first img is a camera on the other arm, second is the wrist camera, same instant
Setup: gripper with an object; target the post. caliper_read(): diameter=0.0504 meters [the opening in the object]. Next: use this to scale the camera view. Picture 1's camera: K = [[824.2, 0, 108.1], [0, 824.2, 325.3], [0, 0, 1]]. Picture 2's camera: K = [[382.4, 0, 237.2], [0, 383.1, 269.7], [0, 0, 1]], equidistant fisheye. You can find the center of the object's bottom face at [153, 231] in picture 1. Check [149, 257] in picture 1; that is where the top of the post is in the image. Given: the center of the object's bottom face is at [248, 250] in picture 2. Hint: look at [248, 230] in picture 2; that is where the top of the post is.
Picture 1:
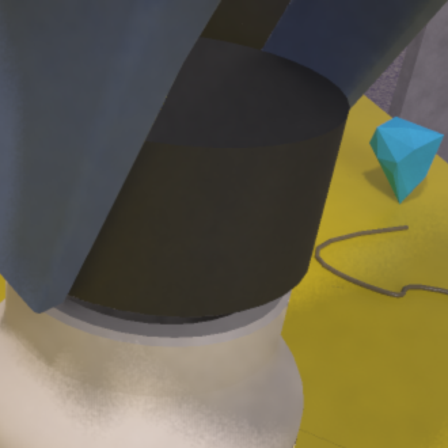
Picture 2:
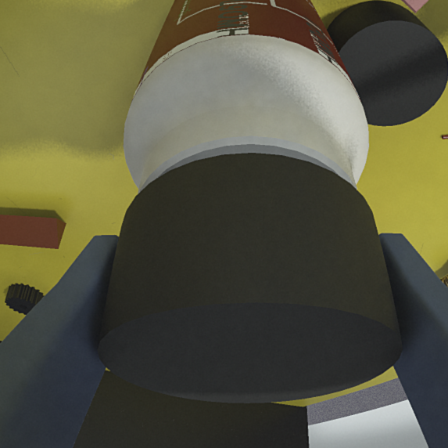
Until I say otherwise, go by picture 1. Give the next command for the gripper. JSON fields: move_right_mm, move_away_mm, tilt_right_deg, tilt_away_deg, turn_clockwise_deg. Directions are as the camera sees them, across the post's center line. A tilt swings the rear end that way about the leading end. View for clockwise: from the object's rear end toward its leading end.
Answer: {"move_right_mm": 0.0, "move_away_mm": 0.0, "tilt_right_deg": 0, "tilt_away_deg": 0, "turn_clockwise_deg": 0}

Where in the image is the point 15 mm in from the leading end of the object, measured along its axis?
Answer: [164, 147]

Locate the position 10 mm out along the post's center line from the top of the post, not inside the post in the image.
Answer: [156, 205]

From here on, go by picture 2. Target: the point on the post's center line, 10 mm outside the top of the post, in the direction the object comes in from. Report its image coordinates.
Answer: [249, 269]

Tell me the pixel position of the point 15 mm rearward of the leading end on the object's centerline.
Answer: [249, 315]

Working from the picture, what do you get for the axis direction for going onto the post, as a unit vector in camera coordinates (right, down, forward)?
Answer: [0.00, -0.84, 0.54]

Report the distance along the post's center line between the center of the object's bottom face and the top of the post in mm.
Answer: 5.2 mm

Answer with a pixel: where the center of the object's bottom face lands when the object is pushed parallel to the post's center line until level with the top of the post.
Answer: [248, 230]

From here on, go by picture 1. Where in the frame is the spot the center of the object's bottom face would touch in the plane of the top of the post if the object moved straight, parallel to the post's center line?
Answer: [150, 257]
